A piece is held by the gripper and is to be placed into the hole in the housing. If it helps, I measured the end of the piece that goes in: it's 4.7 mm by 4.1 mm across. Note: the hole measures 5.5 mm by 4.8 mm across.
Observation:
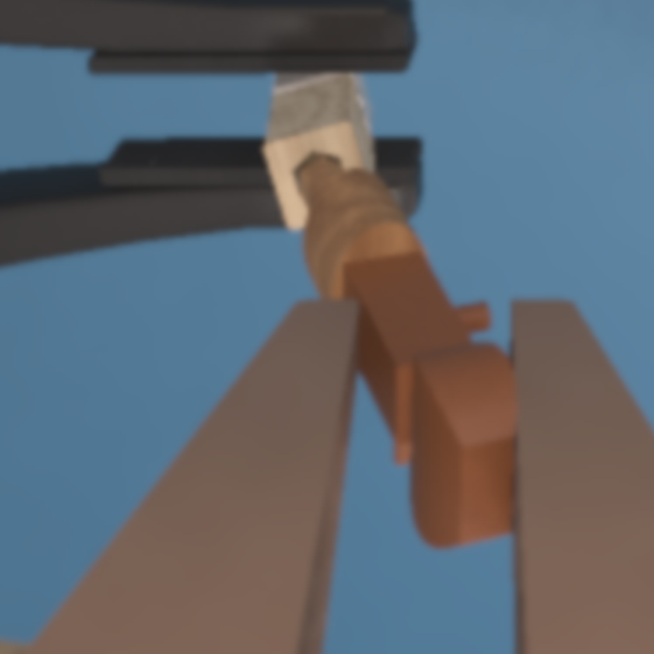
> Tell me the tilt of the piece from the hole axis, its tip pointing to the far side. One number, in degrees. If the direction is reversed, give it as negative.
-1
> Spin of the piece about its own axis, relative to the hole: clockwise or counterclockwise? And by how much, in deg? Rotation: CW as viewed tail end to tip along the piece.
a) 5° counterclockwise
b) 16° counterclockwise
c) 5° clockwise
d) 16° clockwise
d
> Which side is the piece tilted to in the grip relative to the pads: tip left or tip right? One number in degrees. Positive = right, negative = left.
-19
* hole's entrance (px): [319, 176]
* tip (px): [321, 179]
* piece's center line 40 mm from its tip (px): [447, 415]
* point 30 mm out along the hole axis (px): [309, 341]
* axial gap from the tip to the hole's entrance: 0.7 mm
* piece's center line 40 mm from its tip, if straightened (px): [306, 419]
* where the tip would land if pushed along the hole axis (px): [321, 176]
